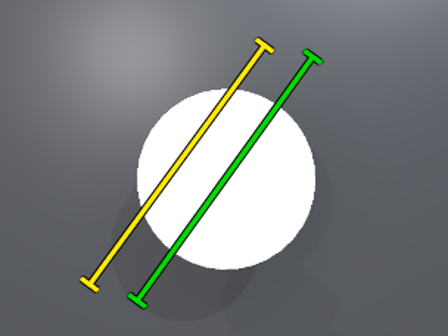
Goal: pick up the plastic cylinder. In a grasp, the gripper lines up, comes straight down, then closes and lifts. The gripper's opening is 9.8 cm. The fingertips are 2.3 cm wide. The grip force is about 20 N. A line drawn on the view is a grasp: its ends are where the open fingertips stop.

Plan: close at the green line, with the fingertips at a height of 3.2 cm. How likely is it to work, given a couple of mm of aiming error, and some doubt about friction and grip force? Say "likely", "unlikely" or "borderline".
likely
